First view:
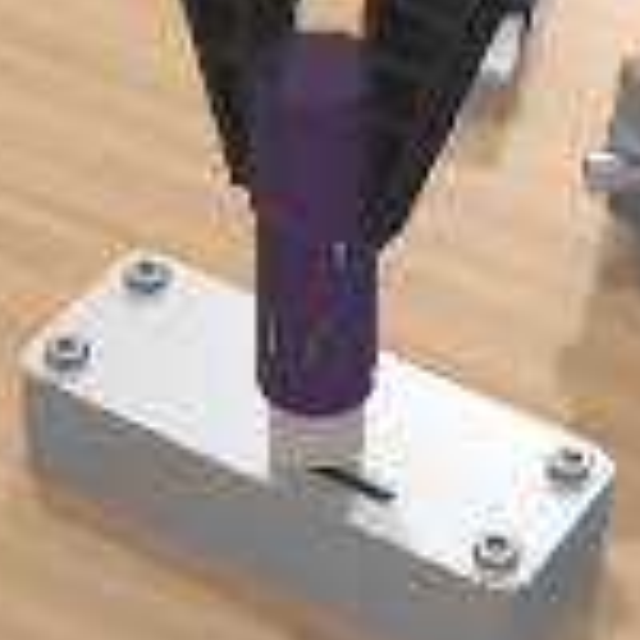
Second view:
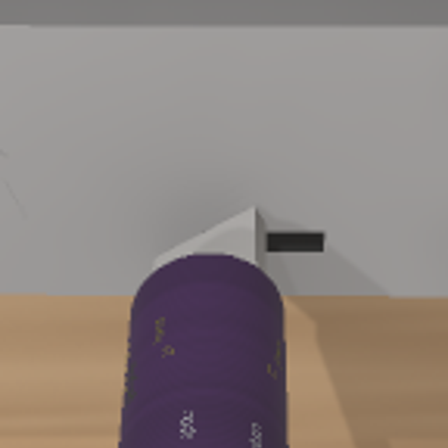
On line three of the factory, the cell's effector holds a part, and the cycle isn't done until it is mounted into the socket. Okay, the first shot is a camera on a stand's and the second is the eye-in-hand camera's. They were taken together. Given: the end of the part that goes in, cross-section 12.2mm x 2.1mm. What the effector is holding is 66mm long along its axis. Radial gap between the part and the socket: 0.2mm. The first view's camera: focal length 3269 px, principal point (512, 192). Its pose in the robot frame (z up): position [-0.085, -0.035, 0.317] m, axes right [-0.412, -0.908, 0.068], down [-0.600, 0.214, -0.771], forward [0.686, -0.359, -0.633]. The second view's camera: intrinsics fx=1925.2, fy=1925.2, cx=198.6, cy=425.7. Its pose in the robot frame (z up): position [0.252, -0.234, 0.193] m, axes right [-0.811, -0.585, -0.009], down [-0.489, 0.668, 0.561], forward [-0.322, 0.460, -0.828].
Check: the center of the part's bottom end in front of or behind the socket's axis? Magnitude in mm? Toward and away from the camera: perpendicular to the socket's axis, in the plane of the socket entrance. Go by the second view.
in front, 1 mm
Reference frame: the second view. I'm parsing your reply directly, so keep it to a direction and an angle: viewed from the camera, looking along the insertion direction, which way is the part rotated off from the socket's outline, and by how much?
counterclockwise 31°
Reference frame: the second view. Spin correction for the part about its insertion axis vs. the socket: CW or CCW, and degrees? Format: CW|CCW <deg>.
CW 31
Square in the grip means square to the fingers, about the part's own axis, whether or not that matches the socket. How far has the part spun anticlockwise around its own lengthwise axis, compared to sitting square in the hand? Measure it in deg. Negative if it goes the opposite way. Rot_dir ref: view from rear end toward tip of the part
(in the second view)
+32
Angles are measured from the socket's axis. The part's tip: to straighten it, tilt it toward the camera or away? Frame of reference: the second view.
Away, by 2°.
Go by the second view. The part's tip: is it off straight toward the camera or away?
Toward, by 2°.
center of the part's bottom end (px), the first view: (316, 460)
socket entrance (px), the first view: (350, 481)
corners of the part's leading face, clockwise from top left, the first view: (271, 454), (360, 455), (360, 466), (271, 465)
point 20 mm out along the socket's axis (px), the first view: (356, 367)
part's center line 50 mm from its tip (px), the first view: (317, 168)
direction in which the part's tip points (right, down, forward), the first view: [-0.04, 0.76, 0.65]
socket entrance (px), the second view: (263, 242)
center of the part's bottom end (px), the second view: (209, 239)
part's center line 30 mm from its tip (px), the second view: (204, 409)
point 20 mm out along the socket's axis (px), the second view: (267, 344)
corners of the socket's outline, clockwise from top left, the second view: (202, 231), (324, 231), (323, 252), (202, 252)
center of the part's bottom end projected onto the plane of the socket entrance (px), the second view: (209, 237)
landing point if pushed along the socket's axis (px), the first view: (316, 462)
